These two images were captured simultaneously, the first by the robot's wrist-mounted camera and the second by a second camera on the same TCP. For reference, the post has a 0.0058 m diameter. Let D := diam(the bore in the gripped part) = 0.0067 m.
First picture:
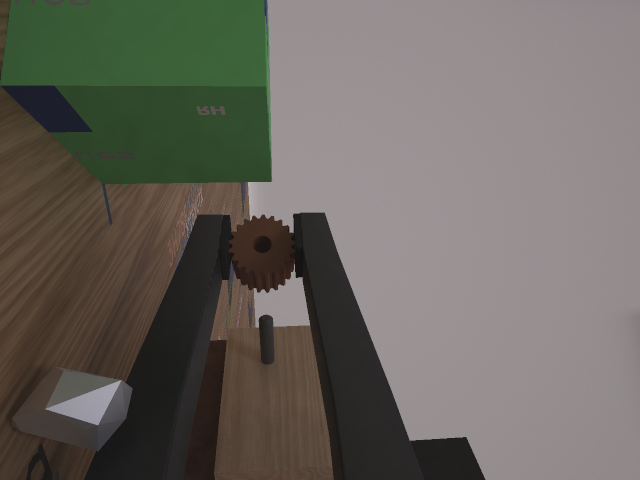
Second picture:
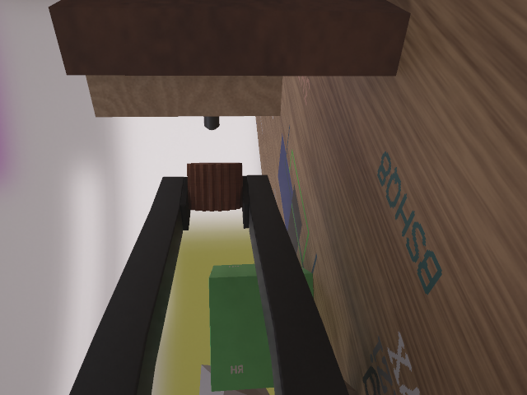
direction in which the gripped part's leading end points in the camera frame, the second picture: [-0.01, -0.99, -0.12]
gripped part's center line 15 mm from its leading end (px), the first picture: (262, 248)
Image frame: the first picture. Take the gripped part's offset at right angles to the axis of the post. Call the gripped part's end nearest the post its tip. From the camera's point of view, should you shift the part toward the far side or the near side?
The near side
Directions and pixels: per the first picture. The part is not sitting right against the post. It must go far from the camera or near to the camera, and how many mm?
Near to the camera, by 8.6 mm.
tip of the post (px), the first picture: (265, 317)
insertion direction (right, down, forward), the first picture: [-0.03, 0.81, 0.59]
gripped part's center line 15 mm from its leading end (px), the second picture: (215, 198)
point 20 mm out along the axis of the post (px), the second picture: (214, 172)
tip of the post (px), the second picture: (212, 128)
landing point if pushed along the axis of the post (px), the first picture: (265, 302)
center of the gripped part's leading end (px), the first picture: (264, 264)
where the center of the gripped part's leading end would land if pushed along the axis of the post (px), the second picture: (212, 118)
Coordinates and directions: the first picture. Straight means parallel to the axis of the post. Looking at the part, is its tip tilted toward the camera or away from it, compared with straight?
away
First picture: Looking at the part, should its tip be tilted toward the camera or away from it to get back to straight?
toward
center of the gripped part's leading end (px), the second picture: (214, 163)
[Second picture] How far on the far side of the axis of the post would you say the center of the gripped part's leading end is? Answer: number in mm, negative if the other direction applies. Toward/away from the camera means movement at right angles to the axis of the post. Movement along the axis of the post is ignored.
8.6
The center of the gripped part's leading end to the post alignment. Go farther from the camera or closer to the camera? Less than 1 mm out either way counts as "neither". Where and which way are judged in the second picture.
closer
